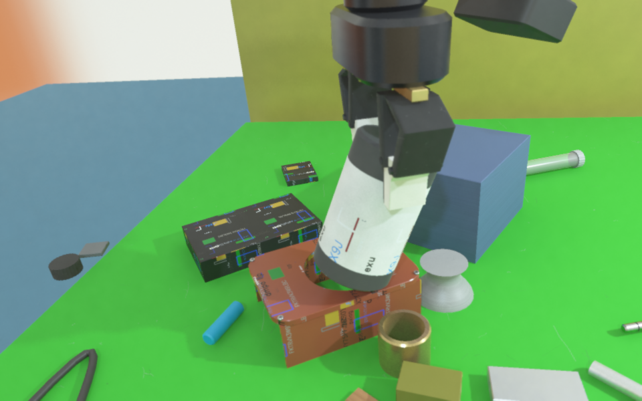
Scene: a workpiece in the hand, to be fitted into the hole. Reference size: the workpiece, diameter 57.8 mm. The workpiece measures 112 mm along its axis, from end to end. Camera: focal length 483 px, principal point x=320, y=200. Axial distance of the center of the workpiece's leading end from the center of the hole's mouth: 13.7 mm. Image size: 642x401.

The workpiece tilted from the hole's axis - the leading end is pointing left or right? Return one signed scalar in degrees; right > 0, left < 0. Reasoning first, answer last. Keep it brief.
Leading end at x=350, y=267
50 mm back along its center line: x=374, y=208
If it were straight, that would be at x=346, y=207
The difference has a component of 28.1 px right
At about 1.48 px/mm, that's 28.1 / 1.48 = 19.0 mm
Its rear end leans asin(19.0 / 50) = 22° that way, so its leading end points left
Answer: -22
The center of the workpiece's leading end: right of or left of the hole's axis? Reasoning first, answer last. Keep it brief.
Leading end at x=350, y=267, hole at x=345, y=263
Gap along the axis ≈ 13.7 mm
Pushed straight in, it lands at x=352, y=282
Its miss has a component of 5.3 px right
Scale that way ≈ 1.32 px/mm
Offset = 5.3 / 1.32 = 4.0 mm
Answer: right
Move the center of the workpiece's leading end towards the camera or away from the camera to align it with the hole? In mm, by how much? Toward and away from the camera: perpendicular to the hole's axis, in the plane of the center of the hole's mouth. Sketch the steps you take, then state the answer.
Leading end at x=350, y=267, hole at x=345, y=263
Gap along the axis ≈ 13.7 mm
Pushed straight in, it lands at x=352, y=282
Its miss has a component of 19.4 px towards the camera
Scale that way ≈ 0.8 px/mm
Offset = 19.4 / 0.8 = 24.2 mm
Answer: away, 24.2 mm
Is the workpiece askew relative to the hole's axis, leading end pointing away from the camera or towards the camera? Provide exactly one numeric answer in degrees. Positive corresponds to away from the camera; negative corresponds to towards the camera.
-3
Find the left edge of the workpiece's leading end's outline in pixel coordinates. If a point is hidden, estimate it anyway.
x=315, y=258
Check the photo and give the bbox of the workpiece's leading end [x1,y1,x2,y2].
[315, 246, 385, 291]
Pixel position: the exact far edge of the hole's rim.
x=343, y=241
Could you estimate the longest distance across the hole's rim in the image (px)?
83 px
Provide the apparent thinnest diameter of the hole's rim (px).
49 px
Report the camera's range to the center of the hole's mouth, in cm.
38.0 cm
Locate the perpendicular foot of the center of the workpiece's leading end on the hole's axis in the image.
x=344, y=249
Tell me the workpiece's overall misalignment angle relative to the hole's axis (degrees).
23 degrees
